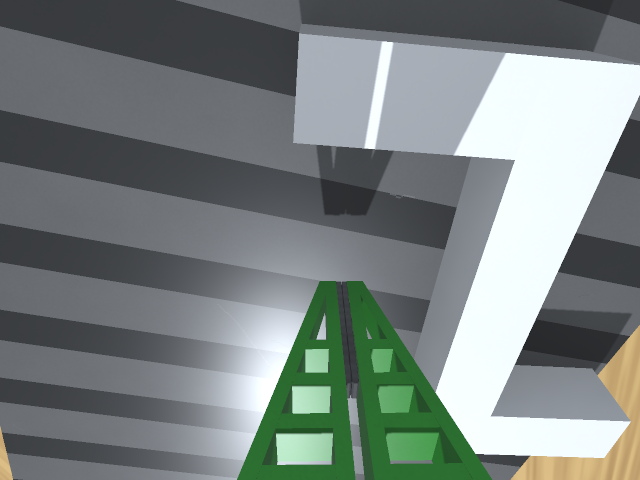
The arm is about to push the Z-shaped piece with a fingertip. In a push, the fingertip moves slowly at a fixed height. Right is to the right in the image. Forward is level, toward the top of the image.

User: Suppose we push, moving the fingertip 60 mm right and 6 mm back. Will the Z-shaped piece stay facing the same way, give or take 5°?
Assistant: Yes.

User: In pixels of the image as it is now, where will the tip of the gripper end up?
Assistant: (532, 300)

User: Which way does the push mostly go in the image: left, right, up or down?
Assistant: right

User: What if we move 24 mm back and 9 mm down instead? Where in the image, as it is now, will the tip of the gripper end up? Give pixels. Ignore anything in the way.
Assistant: (337, 326)

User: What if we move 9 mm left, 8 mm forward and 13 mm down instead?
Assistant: (310, 243)
